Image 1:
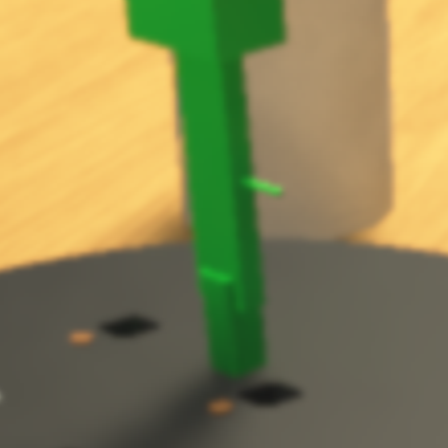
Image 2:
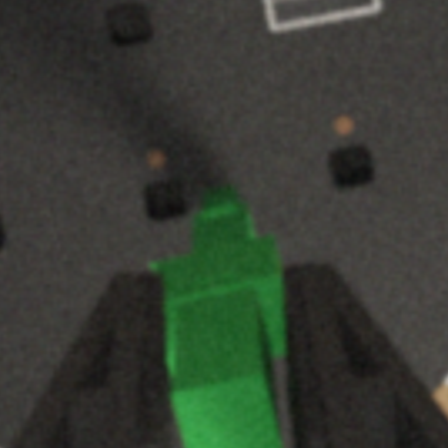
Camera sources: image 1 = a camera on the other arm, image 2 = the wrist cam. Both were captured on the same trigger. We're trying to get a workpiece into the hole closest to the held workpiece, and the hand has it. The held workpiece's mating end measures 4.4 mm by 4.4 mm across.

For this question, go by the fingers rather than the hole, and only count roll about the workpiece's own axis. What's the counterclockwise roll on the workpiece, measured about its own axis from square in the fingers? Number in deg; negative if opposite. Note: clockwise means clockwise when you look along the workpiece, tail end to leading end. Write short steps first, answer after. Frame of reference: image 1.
Across its leading end, its midline runs from [221, 373] to [256, 358]
Square in the fingers, that would run from [218, 372] to [259, 359]
So it's rolled about 11° counterclockwise
Answer: 11

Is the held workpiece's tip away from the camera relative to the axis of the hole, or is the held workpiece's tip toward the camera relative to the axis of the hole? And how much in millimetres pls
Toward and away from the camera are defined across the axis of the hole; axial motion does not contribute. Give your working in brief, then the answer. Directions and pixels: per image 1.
Image 1: leading end at [239, 365], hole at [269, 393]
Image 2: leading end at [222, 203], hole at [164, 200]
Let g be the gap along the axis, d the offset away from image 1's camera, and s the offset to the right in image 1
s ≈ -2.7 mm
In image 1 it looks 2.8 mm out along the axis: 0.92 g + 0.4 d = 2.8
In image 2 it looks 7.0 mm across the axis (right is positive): 0.94 d - 0.35 s = 7.0
Solving: g = 0.2 mm, d = 6.4 mm
Answer: away, 6.4 mm

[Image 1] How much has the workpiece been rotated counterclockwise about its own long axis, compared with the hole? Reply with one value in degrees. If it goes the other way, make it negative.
4

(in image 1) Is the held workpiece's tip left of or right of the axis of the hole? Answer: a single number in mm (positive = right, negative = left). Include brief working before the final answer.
Leading end at [239, 365], hole at [269, 393]
Gap along the axis ≈ 0.2 mm
Pushed straight in, it lands at [239, 368]
Its miss has a component of 28.6 px left
Scale that way ≈ 10.76 px/mm
Offset = 28.6 / 10.76 = 2.7 mm
Answer: -2.7

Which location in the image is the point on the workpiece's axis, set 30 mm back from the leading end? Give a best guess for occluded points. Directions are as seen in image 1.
[208, 54]

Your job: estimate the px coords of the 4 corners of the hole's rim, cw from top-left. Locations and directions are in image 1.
[231, 393], [274, 378], [307, 394], [264, 409]

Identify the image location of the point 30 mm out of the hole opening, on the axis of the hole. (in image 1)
[249, 73]

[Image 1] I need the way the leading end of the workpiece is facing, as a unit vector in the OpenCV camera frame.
[0.03, 0.88, 0.48]

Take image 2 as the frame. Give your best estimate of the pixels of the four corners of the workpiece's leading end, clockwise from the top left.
[200, 191], [235, 182], [244, 216], [209, 224]

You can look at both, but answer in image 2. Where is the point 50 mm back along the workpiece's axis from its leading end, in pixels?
[225, 348]

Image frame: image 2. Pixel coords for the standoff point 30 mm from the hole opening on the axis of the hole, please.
[159, 285]

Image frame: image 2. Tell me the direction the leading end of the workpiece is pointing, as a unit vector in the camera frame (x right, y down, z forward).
[0.07, -0.22, 0.97]

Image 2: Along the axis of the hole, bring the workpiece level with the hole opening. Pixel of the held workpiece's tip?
[222, 203]
